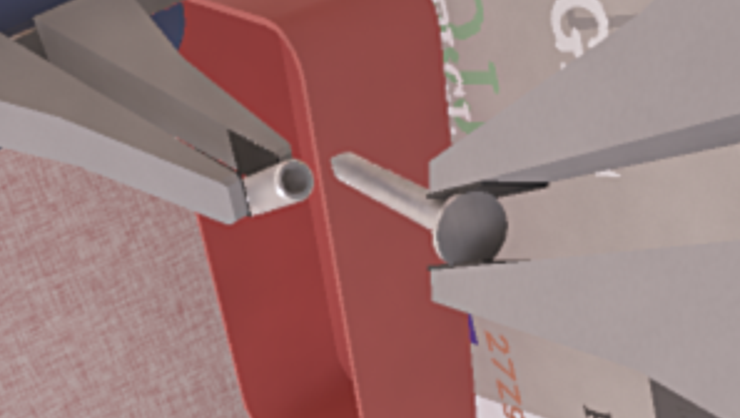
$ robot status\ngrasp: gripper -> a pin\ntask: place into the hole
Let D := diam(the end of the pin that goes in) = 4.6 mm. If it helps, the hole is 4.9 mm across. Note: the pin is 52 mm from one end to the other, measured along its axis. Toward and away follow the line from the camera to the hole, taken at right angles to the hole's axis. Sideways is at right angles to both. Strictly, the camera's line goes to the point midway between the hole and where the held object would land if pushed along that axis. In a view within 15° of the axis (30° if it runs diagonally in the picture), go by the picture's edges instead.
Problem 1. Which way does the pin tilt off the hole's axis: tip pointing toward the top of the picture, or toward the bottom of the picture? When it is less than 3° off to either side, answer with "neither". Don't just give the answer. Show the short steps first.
Tip at (332, 159)
50 mm back along its center line: (466, 228)
If it were straight, that would be at (471, 107)
The difference has a component of 112.3 px toward the bottom of the picture
At about 8.14 px/mm, that's 112.3 / 8.14 = 13.8 mm
Its back end leans asin(13.8 / 50) = 16° that way, so its tip points toward the top of the picture
Final answer: up

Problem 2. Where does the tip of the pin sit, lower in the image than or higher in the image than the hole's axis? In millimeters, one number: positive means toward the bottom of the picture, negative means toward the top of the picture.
-1.1

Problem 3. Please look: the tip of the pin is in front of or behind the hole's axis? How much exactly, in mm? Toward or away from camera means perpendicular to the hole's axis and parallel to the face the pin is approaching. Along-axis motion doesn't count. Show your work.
Tip at (332, 159), hole at (294, 180)
Gap along the axis ≈ 15.2 mm
Pushed straight in, it lands at (303, 170)
Its miss has a component of 11.0 px away from the viewer
Scale that way ≈ 5.35 px/mm
Offset = 11.0 / 5.35 = 2.1 mm
Final answer: behind, 2.1 mm

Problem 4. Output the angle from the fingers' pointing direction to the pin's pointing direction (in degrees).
17°

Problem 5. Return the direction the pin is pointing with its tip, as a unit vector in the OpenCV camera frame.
[-0.37, -0.39, 0.84]

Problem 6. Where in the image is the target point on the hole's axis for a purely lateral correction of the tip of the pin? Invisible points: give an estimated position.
(323, 170)
